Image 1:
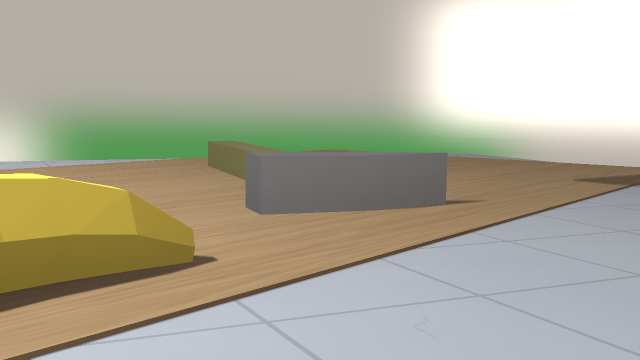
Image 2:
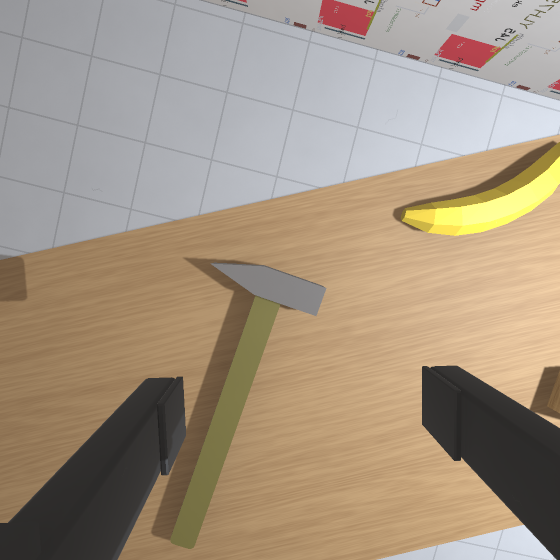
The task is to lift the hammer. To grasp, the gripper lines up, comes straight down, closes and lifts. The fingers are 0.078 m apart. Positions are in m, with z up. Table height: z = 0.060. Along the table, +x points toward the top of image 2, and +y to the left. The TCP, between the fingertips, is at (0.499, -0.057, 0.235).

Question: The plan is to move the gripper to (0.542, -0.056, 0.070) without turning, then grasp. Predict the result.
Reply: A finger hits the hammer on the way in.
